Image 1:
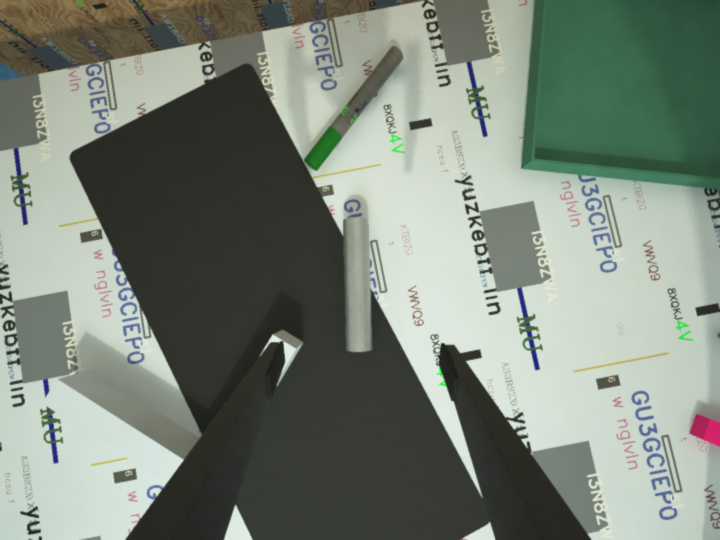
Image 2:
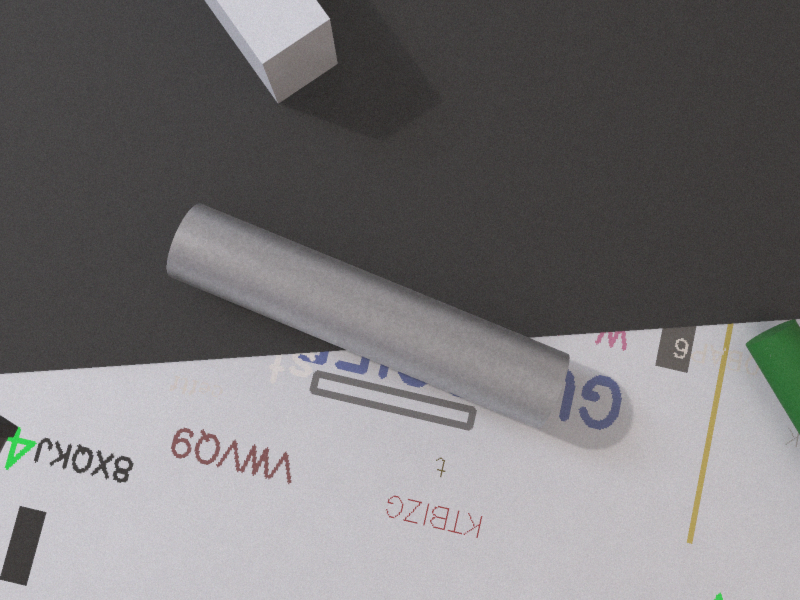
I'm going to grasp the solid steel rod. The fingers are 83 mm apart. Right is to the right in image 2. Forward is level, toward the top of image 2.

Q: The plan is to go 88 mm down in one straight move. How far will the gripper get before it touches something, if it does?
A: All the way
